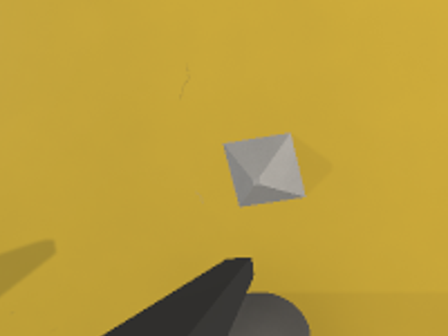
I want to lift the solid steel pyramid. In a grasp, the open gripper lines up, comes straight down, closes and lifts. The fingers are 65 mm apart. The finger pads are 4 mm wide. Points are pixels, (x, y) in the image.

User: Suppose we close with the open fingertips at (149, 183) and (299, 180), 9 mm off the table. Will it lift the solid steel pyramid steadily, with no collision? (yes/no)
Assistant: no
